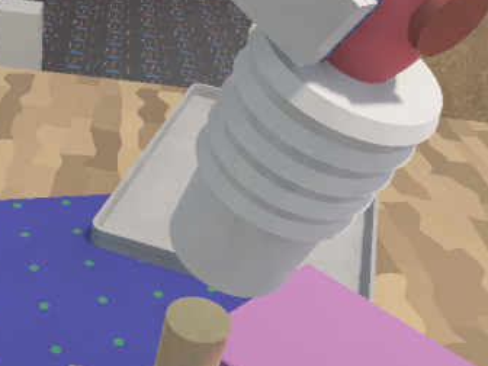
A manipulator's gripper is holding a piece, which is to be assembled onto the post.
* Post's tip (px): [198, 319]
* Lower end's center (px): [230, 244]
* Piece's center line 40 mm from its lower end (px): [365, 40]
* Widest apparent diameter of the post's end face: 67 px
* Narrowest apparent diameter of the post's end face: 44 px
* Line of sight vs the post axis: 49 degrees
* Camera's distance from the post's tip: 11.1 cm
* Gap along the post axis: 13.1 mm
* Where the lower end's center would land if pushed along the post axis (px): [213, 300]

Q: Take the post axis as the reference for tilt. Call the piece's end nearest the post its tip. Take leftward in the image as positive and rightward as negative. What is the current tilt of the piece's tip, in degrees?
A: 13°

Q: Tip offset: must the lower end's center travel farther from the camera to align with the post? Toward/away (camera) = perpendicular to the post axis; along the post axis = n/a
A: No

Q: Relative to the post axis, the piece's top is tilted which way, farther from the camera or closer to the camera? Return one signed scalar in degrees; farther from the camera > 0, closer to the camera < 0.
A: -9

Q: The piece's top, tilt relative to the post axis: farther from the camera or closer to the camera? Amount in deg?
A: Closer, 9 degrees
